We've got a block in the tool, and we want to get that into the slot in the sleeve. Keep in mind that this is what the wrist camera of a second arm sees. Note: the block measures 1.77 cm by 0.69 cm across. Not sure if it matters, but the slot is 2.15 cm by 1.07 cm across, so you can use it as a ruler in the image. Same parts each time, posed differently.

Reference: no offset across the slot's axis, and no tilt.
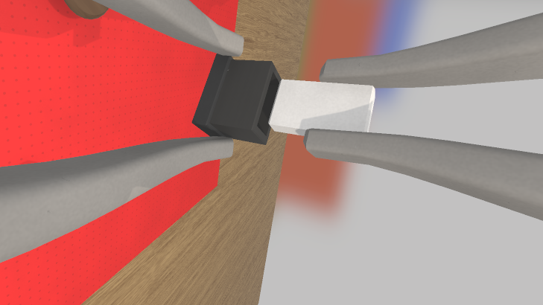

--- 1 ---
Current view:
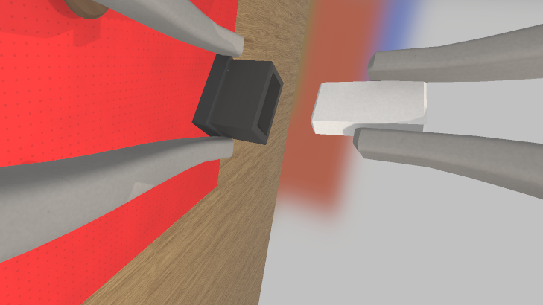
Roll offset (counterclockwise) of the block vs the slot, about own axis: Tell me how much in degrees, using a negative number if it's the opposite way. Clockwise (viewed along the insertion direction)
-18
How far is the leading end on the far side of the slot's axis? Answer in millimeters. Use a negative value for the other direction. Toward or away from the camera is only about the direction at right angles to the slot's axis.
1.6
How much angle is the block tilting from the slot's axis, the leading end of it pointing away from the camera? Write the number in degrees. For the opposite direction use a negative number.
1
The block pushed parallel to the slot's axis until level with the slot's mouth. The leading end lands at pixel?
(271, 102)
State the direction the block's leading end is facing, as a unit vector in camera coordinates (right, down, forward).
[-0.86, -0.04, 0.52]
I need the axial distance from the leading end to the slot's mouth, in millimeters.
16.6 mm

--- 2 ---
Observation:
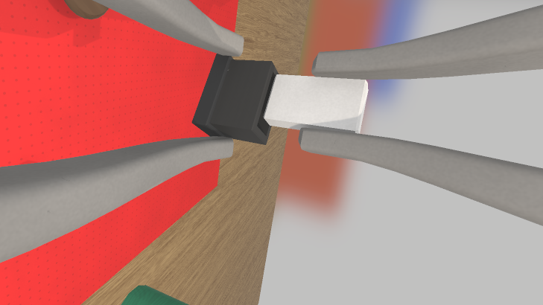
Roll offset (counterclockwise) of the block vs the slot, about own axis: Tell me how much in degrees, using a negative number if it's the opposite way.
0
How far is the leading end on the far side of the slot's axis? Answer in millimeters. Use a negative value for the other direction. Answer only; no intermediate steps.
0.7
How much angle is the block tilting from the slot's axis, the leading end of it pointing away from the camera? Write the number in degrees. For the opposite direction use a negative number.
0
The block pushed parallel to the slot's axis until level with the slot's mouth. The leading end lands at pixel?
(270, 99)
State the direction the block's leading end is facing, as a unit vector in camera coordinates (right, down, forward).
[-0.85, -0.14, 0.51]
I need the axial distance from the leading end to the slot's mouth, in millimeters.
0.2 mm

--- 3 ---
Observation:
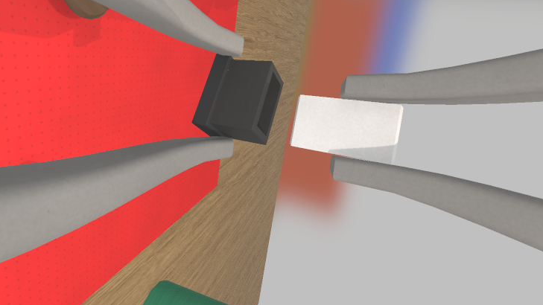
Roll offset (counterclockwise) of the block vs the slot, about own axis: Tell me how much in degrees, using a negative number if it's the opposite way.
15
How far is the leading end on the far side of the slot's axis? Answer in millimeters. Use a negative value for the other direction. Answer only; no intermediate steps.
-0.4
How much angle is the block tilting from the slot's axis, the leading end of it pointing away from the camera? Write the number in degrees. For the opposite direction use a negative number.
0
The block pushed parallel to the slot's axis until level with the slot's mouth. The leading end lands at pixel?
(267, 117)
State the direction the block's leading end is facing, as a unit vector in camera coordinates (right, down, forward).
[-0.85, -0.15, 0.50]
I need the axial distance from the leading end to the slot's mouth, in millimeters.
10.8 mm

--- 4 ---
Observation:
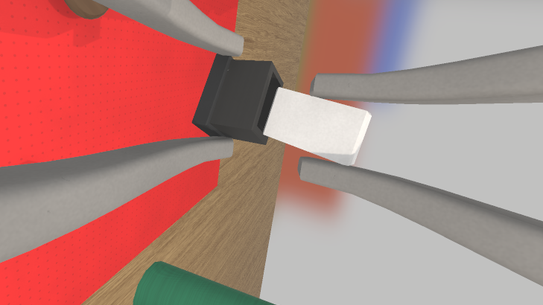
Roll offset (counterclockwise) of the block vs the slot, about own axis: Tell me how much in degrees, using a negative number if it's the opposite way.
19
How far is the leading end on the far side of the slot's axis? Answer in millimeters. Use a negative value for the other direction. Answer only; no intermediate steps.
-0.2
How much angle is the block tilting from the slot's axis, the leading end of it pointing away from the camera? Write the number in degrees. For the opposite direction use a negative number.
4
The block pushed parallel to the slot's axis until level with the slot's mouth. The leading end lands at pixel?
(268, 110)
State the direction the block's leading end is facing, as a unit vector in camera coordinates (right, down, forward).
[-0.78, -0.30, 0.55]
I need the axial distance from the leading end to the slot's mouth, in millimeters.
1.7 mm

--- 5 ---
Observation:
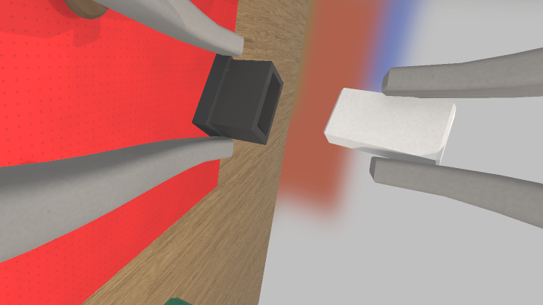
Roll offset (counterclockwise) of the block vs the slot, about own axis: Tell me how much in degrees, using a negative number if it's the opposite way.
-5
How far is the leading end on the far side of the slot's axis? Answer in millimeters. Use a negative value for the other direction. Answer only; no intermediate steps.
1.9
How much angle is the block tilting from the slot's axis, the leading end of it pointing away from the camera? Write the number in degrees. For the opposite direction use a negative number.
10
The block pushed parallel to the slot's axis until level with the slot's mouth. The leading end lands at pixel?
(271, 107)
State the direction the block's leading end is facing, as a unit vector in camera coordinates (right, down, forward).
[-0.75, -0.21, 0.63]
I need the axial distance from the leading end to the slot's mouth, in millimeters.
22.6 mm
